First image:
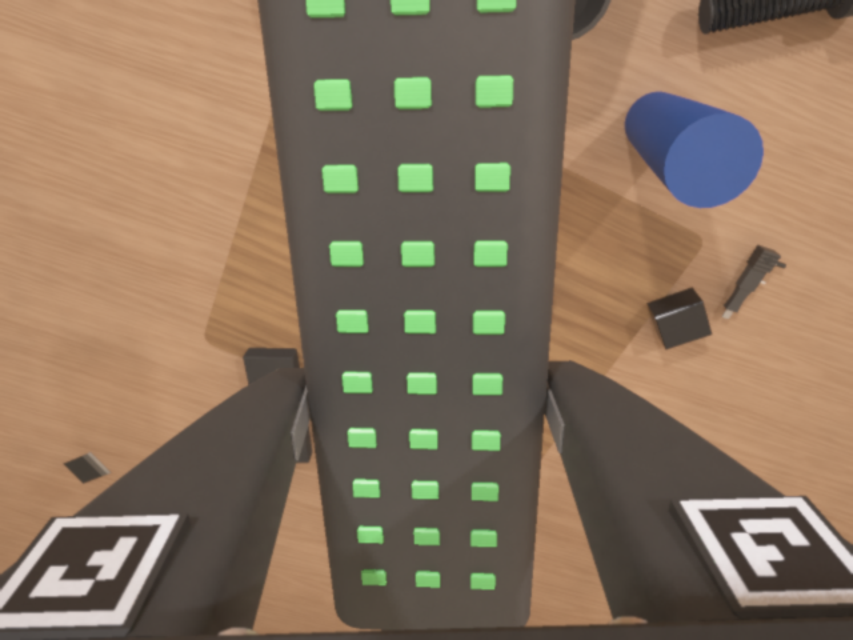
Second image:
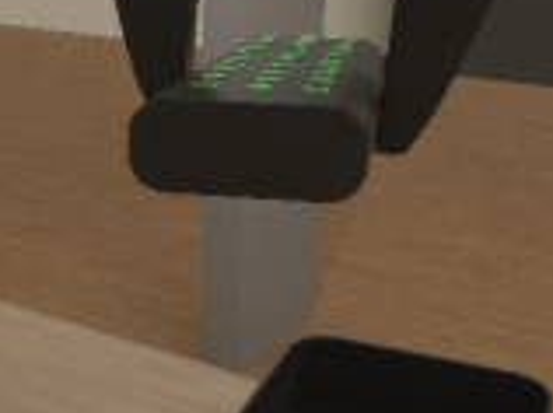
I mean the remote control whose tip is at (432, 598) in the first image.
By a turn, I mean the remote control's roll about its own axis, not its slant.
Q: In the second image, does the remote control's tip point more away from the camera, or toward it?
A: toward
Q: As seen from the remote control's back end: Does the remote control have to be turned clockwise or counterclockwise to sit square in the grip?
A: counterclockwise
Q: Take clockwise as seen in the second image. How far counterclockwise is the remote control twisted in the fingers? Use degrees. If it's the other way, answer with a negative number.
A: 5
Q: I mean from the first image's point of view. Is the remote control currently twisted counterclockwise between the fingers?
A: no
